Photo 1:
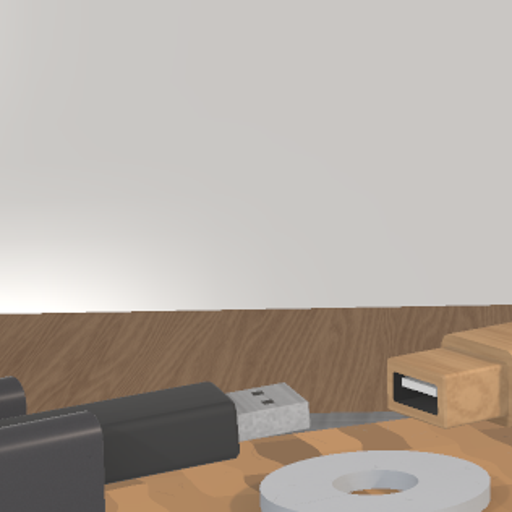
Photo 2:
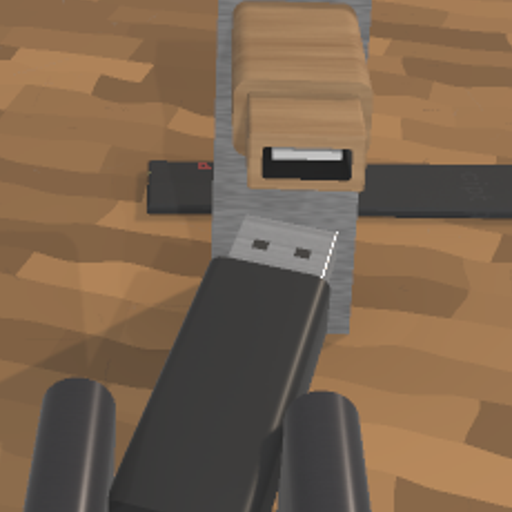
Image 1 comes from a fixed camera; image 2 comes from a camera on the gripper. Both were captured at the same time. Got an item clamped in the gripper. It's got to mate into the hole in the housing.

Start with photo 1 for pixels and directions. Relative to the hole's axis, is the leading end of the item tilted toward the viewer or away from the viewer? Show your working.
If it were straight, the item would be seen about 59° from end-on
It's seen about 74° from end-on
Its tail end leans 74 - 59 = 15° away from the viewer, so its leading end points toward the viewer
Answer: toward

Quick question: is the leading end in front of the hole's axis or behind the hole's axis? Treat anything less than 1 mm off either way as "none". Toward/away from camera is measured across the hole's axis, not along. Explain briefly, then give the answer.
Photo 1: leading end at (298, 404), hole at (414, 393)
Photo 2: leading end at (290, 237), hole at (307, 163)
Let g be the gap along the axis, d the offset away from photo 1's camera, and s the offset downward in photo 1
s ≈ -2.0 mm
In photo 1 it looks 18.6 mm out along the axis: 0.83 g + 0.56 d = 18.6
In photo 2 it looks -3.1 mm across the axis (right is positive): -0.99 d + 0.16 s = -3.1
Solving: g = 20.5 mm, d = 2.8 mm
Answer: behind

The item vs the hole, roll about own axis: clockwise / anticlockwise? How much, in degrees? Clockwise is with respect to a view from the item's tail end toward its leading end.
clockwise, 1°
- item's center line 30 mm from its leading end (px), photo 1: (113, 440)
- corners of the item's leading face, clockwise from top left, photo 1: (285, 381), (308, 401), (311, 428), (287, 408)
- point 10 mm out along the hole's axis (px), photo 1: (364, 403)
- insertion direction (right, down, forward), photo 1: [0.78, -0.08, 0.62]
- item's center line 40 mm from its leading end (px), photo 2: (206, 461)
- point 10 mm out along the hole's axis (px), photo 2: (311, 201)
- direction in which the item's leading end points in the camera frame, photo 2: [0.29, -0.40, 0.87]
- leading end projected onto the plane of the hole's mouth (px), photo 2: (284, 156)
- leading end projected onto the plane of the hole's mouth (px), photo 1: (403, 383)

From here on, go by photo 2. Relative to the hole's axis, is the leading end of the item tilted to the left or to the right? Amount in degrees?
right, 15°

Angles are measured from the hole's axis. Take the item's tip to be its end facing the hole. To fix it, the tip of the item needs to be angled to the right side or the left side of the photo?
It needs to be angled to the left side.
